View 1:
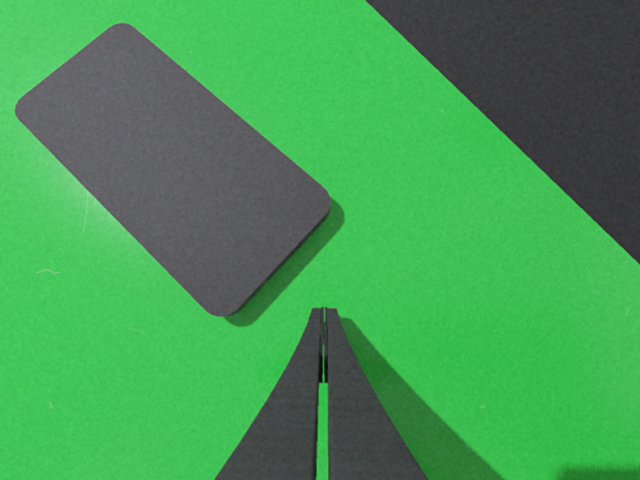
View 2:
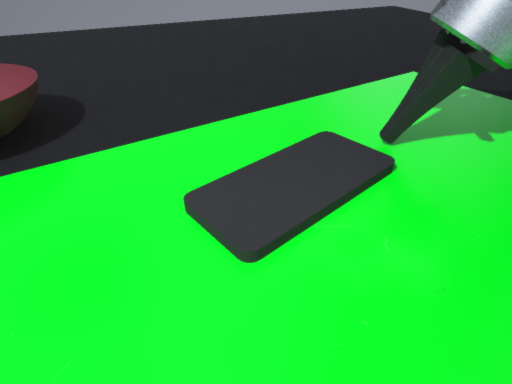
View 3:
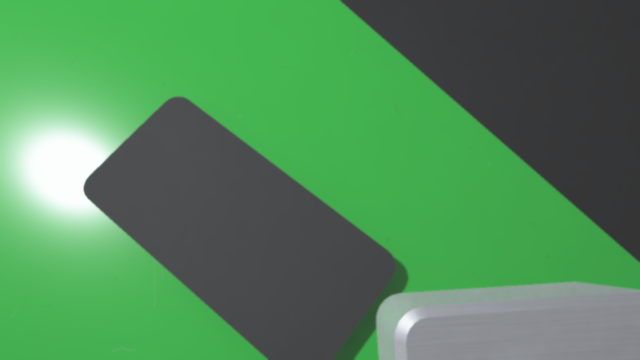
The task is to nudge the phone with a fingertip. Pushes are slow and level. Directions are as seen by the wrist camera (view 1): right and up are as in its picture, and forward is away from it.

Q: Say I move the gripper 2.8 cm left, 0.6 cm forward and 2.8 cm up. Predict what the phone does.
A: It slides along with almost no turn.

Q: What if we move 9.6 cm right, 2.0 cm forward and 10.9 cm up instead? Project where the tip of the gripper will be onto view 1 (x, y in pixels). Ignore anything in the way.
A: [515, 89]

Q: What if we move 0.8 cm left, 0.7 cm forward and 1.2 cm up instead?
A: [306, 287]

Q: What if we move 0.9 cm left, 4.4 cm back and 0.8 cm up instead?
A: [293, 335]

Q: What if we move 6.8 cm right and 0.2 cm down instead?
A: [482, 322]
